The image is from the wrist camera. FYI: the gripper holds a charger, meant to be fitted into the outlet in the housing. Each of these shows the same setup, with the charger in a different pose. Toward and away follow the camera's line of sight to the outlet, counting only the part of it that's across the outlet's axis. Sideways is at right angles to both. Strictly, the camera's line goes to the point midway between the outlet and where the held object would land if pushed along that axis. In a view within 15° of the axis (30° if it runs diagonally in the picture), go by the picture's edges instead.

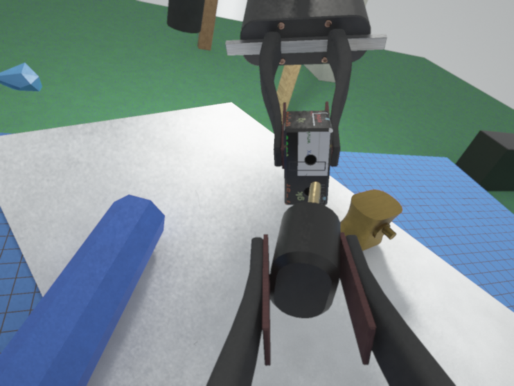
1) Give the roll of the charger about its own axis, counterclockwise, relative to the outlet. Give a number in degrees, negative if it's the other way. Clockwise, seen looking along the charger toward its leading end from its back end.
-7
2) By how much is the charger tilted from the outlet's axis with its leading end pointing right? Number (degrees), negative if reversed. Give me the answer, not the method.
7
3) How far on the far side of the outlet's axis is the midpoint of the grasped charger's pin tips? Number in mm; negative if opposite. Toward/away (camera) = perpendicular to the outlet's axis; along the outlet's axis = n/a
-3.1
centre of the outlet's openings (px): [309, 176]
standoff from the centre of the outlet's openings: 28.4 mm

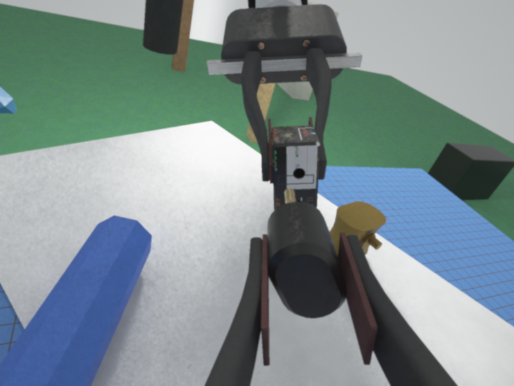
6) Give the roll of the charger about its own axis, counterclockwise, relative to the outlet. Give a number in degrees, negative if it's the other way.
20
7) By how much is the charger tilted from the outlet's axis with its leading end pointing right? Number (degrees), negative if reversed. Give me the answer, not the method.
0
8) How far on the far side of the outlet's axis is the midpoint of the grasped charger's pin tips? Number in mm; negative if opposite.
-5.3
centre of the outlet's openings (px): [298, 189]
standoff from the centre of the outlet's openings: 26.0 mm

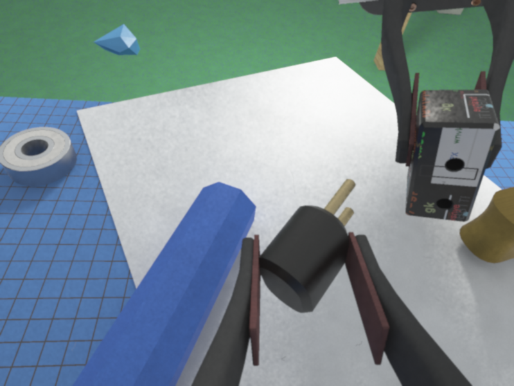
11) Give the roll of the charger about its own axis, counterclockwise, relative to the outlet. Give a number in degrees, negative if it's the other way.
-5
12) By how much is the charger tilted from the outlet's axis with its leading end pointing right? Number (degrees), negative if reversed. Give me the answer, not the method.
22
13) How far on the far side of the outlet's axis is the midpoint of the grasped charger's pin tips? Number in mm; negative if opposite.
2.3
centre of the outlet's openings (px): [449, 185]
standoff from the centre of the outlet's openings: 7.5 mm

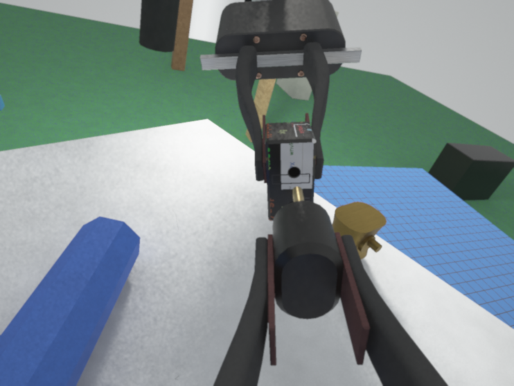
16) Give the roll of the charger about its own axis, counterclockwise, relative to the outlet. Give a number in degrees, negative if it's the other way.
0
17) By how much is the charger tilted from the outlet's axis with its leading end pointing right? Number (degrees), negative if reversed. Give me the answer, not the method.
0
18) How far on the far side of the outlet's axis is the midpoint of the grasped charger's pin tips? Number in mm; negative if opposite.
0.0
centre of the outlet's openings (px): [294, 189]
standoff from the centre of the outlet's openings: 17.3 mm

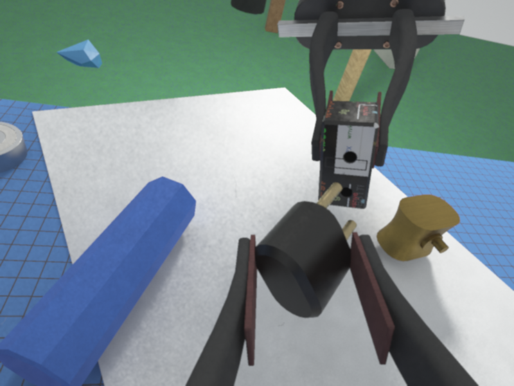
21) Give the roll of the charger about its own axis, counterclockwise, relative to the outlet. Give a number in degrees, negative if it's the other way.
24
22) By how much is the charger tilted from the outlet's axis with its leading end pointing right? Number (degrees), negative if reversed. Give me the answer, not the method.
21
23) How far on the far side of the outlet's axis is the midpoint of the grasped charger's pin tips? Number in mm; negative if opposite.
2.9
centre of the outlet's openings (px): [348, 175]
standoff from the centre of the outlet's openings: 19.0 mm

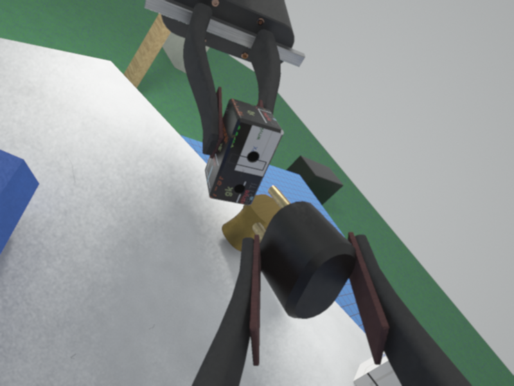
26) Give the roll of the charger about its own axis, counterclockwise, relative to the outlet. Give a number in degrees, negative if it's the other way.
-1
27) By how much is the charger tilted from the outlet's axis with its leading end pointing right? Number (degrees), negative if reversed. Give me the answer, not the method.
-11
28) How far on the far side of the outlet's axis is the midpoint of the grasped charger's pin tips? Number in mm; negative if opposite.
3.9
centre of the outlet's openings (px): [246, 173]
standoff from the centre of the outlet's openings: 24.2 mm

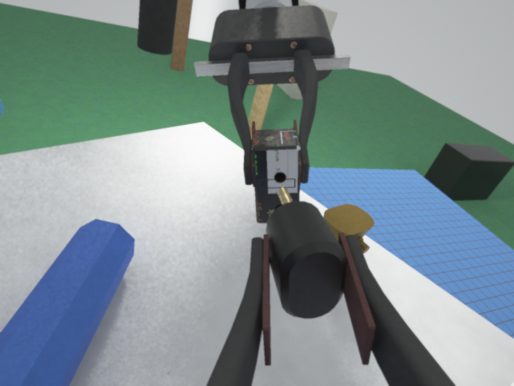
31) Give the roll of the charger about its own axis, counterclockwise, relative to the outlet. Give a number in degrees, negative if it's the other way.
0
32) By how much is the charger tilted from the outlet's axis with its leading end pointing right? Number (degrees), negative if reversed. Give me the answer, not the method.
-10
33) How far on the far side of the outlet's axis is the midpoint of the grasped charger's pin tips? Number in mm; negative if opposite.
-5.4
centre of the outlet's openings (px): [280, 194]
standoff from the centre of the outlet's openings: 23.5 mm

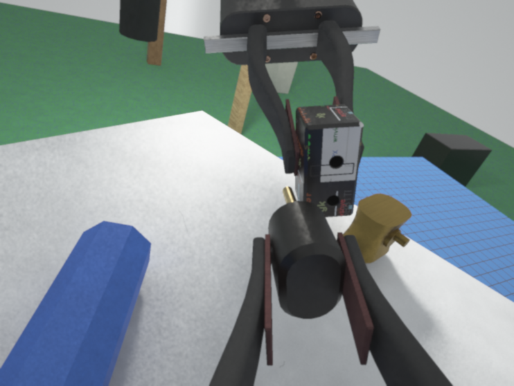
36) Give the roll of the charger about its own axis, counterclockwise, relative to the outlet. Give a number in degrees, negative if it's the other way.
0
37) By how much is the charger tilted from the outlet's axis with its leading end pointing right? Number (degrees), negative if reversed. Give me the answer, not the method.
-3
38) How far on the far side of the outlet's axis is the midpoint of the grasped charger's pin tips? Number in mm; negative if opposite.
4.7
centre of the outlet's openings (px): [334, 182]
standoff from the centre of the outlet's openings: 0.3 mm
